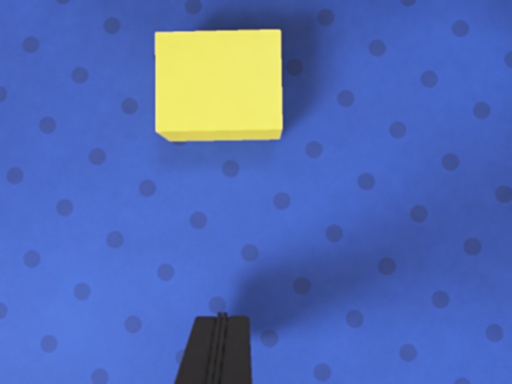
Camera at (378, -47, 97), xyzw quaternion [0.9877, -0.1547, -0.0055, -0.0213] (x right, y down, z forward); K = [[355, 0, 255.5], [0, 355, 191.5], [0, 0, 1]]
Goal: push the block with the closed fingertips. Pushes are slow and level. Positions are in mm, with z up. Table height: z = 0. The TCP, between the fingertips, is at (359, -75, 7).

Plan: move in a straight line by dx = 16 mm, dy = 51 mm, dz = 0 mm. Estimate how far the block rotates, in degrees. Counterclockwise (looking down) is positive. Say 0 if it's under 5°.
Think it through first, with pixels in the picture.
The push goes from (223, 333) to (221, 122).
In the picture, it goes mostly up.
The center of mass is at (221, 89).
The push's line passes through the center of mass.
Pushing up, through the center of mass, slides it with almost no turn.
Answer: 0
